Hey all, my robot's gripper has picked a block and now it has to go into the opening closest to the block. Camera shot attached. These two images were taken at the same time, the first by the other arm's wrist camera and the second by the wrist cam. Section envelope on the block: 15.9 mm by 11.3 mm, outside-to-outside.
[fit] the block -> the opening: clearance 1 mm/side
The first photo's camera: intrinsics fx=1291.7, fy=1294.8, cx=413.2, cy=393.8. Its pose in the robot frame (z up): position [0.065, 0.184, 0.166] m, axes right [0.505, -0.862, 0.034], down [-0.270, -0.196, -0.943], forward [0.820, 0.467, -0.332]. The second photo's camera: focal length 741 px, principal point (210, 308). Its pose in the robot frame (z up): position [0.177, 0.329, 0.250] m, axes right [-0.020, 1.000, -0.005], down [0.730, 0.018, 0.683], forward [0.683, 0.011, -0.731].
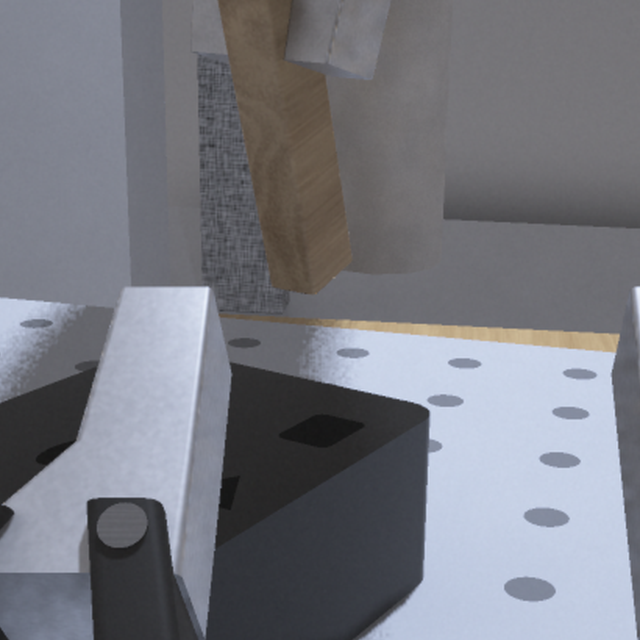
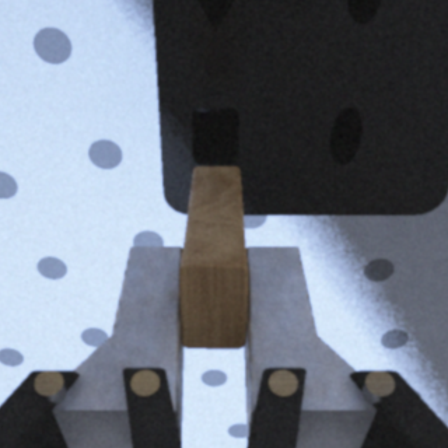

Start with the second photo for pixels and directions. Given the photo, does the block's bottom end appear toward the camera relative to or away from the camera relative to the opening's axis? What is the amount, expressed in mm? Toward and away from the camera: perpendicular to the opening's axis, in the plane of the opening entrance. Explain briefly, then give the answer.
The second photo: tip at (216, 198), opening at (215, 137)
The first photo: tip at (312, 273), opening at (322, 430)
Let g be the gap along the axis, d the offset away from the second photo's camera, and s the offset to the right in the second photo
s ≈ 0.2 mm
In the second photo it looks 14.5 mm out along the axis: 0.5 g + 0.87 d = 14.5
In the first photo it looks 32.4 mm out along the axis: 0.93 g + 0.3 d + 0.19 s = 32.4
Solving: g = 36.1 mm, d = -4.1 mm
Final answer: Toward, 4.1 mm
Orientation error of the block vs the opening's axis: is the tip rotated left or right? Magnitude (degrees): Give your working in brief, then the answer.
Tip at (216, 198)
50 mm back along its center line: (214, 280)
If it were straight, that would be at (217, 346)
The difference has a component of 2.4 px left
At about 5.31 px/mm, that's 2.4 / 5.31 = 0.5 mm
Its tail end leans asin(0.5 / 50) = 1° that way, so its tip points right
Final answer: Right, 1 degree
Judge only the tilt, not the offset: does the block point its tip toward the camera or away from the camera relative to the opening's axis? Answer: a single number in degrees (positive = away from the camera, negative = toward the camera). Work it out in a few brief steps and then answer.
If it were straight, the block would be seen about 35° from end-on
It's seen about 17° from end-on
Its tail end leans 35 - 17 = 18° toward the camera, so its tip points away from the camera
Final answer: +18
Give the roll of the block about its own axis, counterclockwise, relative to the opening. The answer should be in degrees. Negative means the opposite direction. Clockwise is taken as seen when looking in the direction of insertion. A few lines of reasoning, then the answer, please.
Across its tip, its midline runs from (193, 198) to (239, 198)
Matched to the opening, that would run from (193, 198) to (239, 198)
So it's rolled about 0°
Final answer: 0
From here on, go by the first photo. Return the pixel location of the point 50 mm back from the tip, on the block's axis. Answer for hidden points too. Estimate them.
(273, 38)
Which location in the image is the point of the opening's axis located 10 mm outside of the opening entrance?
(322, 387)
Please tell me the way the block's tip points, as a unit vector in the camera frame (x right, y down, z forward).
[0.10, 0.82, 0.57]
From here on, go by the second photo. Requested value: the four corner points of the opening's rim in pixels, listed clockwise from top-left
(191, 108), (239, 108), (238, 164), (192, 164)
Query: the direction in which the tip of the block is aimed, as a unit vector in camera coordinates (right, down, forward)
[0.02, -0.44, 0.90]
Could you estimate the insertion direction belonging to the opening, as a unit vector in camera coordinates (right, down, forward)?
[0.00, -0.68, 0.73]
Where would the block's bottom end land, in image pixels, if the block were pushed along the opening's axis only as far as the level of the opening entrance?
(216, 123)
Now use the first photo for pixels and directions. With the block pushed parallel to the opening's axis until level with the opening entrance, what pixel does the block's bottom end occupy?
(311, 435)
